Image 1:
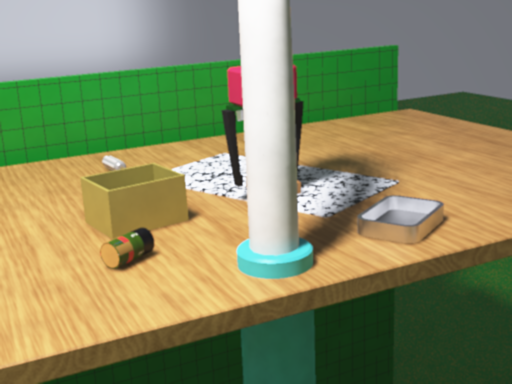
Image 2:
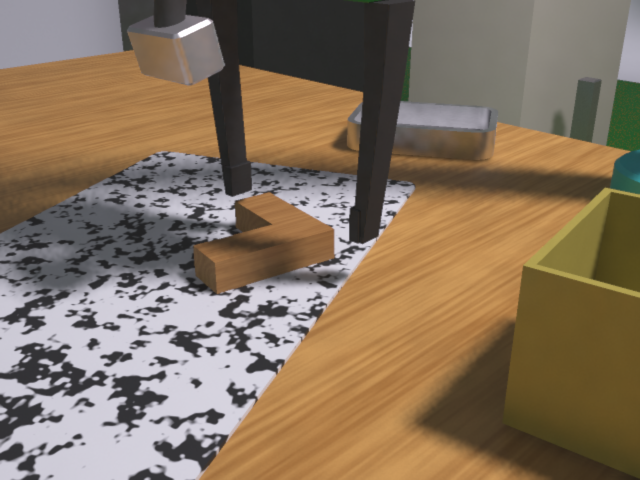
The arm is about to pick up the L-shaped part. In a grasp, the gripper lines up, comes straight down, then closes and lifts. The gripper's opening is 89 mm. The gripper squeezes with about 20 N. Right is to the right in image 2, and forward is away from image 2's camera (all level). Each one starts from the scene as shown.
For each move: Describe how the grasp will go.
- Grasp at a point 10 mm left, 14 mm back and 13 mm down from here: It's held firmly, and lifts cleanly.
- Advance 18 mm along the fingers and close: A finger hits the L-shaped part on the way in.
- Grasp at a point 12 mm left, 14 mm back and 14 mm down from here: It's held firmly, and lifts cleanly.
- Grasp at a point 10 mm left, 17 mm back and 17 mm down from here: It's held firmly, and lifts cleanly.
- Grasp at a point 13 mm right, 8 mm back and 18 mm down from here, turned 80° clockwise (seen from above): A finger catches its edge, and pushes it aside.
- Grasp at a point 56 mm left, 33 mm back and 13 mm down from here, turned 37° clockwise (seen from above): It slips out as the fingers close.
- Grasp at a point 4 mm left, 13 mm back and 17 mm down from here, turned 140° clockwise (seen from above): It's held firmly, and lifts cleanly.
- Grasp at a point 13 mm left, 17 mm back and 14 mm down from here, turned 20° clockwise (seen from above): A finger hits the L-shaped part on the way in.
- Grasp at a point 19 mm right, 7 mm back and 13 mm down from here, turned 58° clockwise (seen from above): A finger catches its edge, and pushes it aside.
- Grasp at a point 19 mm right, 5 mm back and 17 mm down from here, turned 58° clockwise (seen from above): It slips out as the fingers close.
